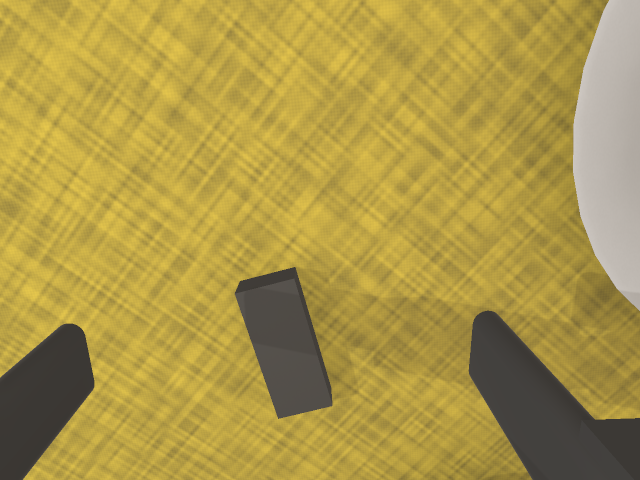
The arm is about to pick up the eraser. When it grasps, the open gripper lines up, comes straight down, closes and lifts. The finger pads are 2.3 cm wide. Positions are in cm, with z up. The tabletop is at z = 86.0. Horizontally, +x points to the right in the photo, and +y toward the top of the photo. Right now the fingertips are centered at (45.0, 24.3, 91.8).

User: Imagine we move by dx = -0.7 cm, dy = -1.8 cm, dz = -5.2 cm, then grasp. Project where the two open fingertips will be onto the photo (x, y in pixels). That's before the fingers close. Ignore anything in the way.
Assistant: (141, 329) and (404, 321)

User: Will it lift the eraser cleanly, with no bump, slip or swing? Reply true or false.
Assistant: true

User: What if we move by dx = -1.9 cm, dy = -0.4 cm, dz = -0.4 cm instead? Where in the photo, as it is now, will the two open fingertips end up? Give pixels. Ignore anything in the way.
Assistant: (32, 365) and (399, 353)
